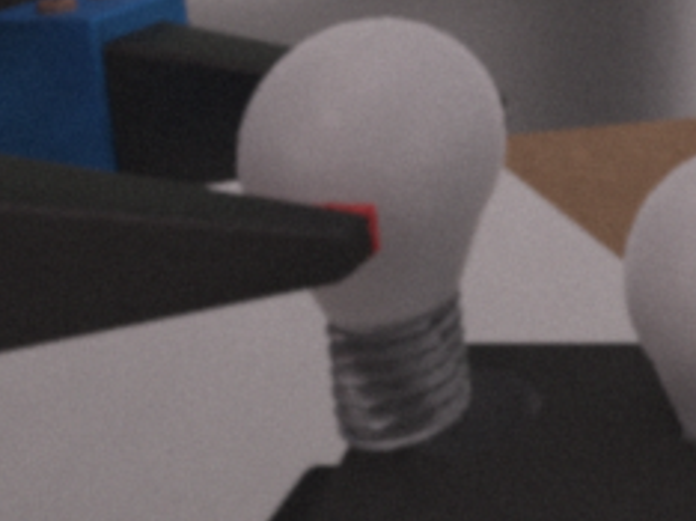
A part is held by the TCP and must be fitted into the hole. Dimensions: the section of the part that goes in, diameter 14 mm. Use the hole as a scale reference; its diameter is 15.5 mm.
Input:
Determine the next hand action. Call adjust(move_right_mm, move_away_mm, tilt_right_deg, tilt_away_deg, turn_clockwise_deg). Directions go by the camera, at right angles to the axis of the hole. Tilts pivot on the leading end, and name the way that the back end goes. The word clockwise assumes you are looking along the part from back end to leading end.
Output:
adjust(6.4, -0.5, 4, -1, 0)
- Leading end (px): (405, 413)
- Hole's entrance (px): (467, 410)
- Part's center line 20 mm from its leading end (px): (386, 236)
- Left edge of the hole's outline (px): (391, 422)
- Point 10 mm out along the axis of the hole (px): (465, 323)
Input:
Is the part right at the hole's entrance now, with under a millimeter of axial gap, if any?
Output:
Yes
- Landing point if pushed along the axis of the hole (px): (405, 417)
